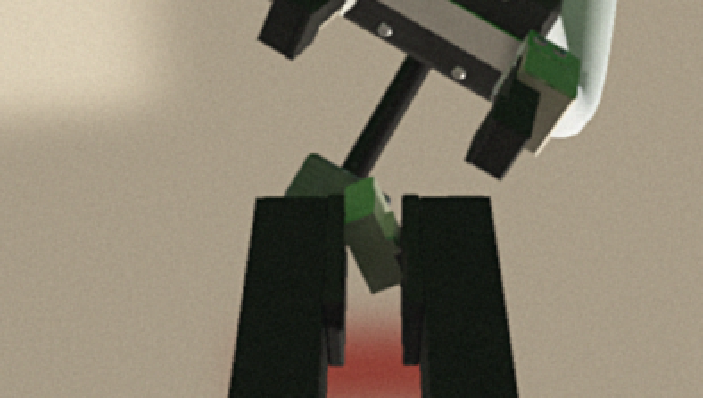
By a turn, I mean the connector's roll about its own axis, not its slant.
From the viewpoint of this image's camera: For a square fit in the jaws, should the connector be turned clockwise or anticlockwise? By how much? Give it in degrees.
23 degrees clockwise

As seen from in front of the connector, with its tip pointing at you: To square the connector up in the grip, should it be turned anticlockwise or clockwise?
Anticlockwise

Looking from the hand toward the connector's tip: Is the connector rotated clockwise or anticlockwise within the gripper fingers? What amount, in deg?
23 degrees anticlockwise
